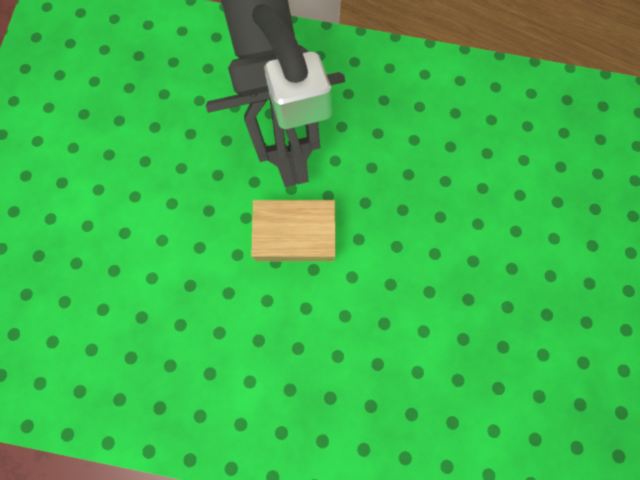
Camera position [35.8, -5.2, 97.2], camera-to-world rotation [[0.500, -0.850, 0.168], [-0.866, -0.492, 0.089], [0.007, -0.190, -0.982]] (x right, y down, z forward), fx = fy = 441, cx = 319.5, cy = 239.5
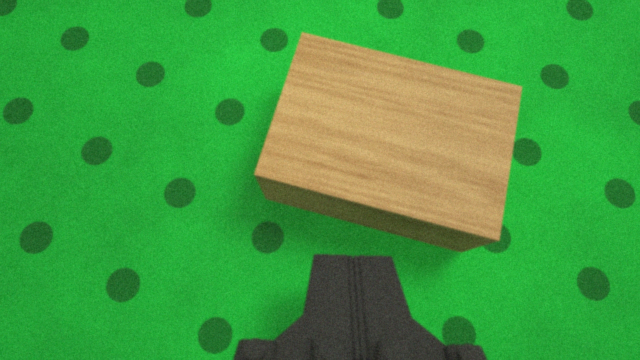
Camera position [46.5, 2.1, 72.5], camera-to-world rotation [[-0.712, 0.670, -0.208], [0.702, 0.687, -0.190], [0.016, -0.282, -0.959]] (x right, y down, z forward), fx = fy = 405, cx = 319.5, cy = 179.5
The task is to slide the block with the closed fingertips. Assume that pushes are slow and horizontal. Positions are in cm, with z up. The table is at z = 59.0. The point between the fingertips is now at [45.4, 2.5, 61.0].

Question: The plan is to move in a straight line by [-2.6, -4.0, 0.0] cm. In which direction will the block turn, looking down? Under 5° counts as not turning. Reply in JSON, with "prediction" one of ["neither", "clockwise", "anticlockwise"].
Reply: {"prediction": "clockwise"}
